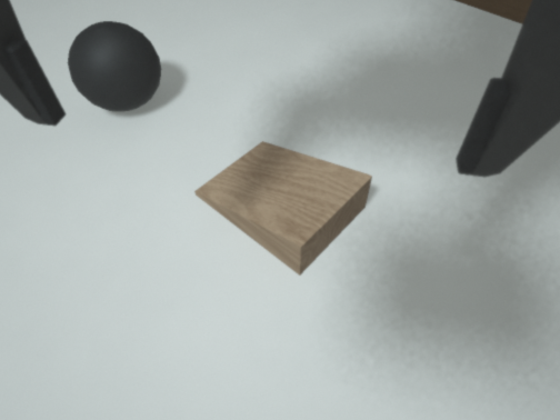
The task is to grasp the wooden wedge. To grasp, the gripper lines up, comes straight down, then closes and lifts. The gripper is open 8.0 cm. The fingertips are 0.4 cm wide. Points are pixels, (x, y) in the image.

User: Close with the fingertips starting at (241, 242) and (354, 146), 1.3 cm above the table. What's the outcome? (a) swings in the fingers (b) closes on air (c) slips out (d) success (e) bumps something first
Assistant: d
